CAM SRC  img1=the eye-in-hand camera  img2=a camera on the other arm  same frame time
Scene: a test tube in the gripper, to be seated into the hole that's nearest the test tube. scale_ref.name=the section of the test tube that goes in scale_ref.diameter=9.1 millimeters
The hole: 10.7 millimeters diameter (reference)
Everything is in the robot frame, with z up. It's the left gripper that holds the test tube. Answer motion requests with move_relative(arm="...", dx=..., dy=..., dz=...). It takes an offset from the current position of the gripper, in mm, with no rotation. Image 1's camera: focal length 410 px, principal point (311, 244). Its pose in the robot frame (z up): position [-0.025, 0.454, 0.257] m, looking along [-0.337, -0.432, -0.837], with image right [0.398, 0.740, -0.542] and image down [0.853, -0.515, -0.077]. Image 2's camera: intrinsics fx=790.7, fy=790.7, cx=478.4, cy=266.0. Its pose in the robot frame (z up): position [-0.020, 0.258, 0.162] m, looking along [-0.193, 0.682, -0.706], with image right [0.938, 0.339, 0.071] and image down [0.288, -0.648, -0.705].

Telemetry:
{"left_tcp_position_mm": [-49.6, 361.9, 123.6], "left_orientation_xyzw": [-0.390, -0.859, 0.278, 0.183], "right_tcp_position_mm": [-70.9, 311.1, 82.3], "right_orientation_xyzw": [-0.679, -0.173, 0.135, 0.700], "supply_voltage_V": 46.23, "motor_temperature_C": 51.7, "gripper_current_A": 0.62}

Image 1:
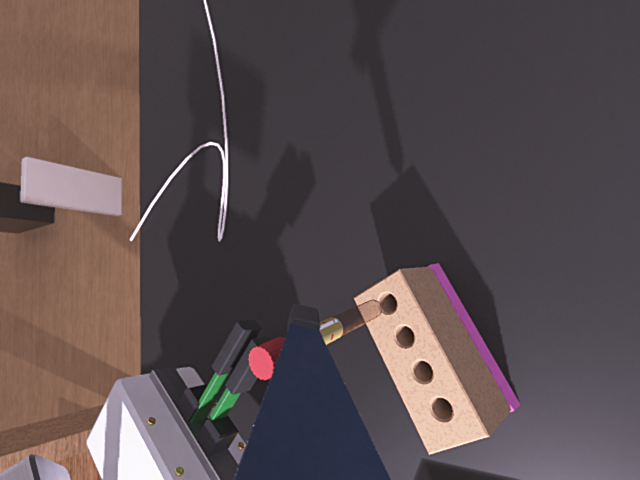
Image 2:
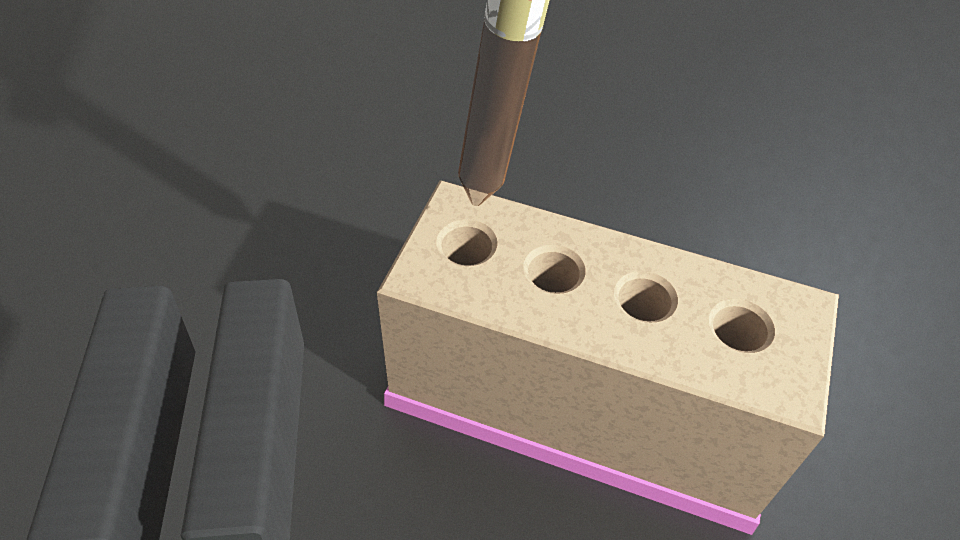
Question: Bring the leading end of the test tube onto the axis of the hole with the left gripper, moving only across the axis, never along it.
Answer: move_relative(arm="left", dx=-0.9, dy=-2.2, dz=-0.3)
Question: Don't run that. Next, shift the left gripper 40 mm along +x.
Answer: move_relative(arm="left", dx=40.0, dy=0.0, dz=0.0)
